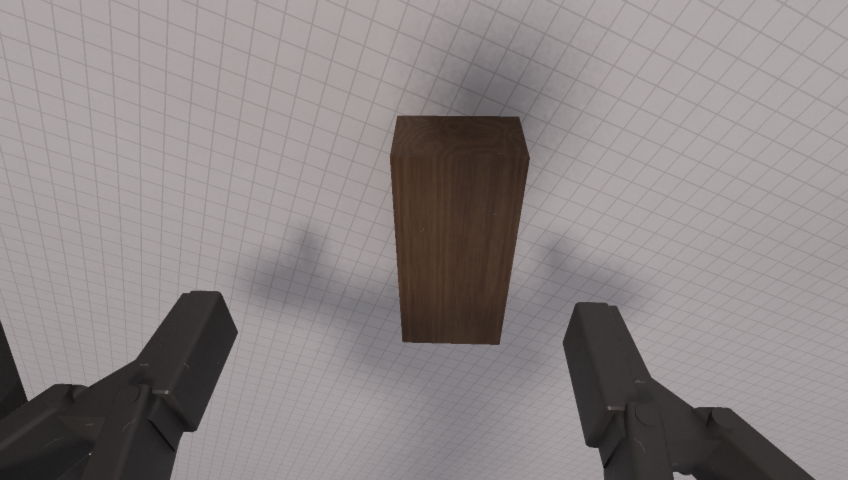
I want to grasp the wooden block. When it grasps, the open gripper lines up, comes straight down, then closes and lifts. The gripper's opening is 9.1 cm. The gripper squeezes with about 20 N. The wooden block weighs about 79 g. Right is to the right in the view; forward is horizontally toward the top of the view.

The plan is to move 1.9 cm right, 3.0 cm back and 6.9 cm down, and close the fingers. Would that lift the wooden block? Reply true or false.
true
